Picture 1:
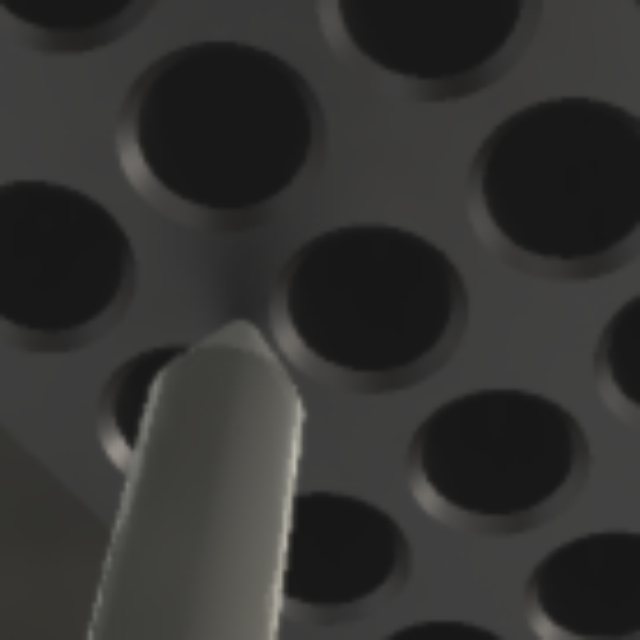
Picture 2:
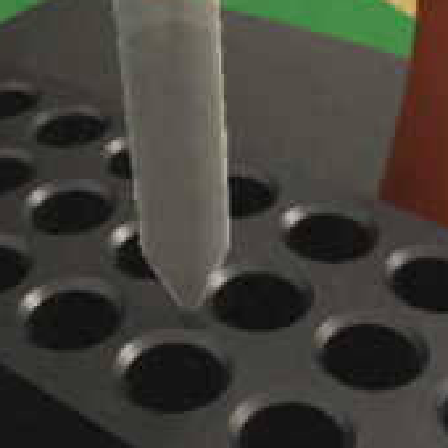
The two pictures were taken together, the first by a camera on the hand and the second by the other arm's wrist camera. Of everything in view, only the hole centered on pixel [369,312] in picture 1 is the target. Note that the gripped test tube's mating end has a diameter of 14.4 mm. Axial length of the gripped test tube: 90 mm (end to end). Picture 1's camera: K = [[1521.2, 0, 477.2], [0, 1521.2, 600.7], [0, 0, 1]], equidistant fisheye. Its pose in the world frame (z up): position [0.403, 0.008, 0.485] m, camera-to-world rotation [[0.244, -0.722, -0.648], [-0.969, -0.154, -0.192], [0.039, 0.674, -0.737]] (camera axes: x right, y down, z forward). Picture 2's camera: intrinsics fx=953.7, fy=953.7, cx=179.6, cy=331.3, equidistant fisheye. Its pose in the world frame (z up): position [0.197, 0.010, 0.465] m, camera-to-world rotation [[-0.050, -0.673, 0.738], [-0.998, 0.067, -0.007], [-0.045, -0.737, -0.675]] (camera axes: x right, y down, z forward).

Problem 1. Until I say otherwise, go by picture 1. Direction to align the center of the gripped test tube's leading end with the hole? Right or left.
Right
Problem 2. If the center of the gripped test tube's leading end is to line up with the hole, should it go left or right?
Right
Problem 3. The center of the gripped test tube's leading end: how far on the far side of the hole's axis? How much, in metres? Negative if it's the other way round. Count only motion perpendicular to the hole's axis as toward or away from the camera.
0.0028
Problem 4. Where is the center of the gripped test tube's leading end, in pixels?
x=240, y=335
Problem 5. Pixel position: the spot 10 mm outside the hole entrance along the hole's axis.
x=367, y=367
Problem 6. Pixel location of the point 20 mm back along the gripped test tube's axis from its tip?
x=216, y=457
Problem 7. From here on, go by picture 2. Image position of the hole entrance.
x=257, y=294
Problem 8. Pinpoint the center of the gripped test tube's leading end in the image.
x=190, y=304
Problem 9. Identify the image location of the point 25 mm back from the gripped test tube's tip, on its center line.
x=180, y=184
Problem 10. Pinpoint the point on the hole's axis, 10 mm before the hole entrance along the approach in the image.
x=258, y=249
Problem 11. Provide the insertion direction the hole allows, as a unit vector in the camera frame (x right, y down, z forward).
[0.04, 0.74, 0.67]
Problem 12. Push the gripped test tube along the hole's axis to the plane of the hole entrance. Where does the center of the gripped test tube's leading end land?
x=190, y=313
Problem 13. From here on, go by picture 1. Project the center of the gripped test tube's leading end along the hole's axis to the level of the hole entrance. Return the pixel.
x=242, y=324
